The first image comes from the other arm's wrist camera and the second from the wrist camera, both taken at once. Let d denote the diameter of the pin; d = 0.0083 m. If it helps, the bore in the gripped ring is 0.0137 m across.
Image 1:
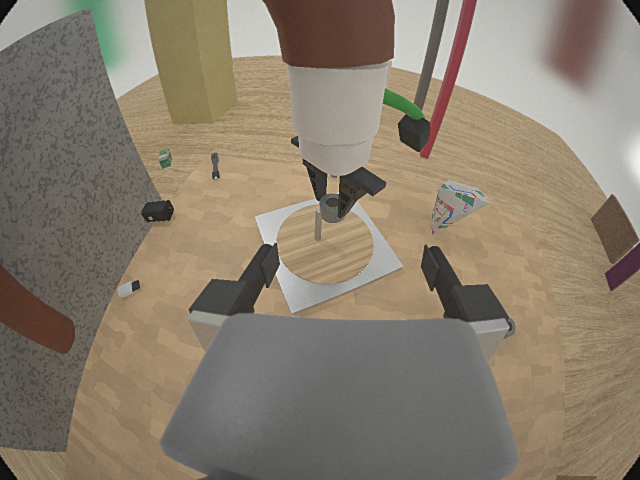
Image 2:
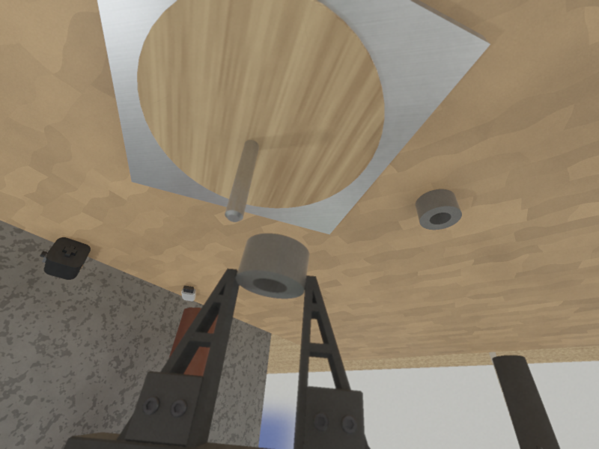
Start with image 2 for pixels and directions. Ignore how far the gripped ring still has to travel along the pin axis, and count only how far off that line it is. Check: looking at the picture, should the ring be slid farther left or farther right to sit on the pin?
Farther left
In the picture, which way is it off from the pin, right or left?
right
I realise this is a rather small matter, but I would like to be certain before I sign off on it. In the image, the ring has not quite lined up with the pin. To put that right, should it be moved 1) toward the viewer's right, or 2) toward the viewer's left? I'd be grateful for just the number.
2
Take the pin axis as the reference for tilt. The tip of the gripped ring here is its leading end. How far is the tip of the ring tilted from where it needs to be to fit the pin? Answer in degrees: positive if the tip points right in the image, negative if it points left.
+5°
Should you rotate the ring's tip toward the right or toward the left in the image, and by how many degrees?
Toward the left, 5°
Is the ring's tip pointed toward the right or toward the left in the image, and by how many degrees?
Toward the right, 5°
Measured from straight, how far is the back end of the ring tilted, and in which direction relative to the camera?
3°, away from the camera
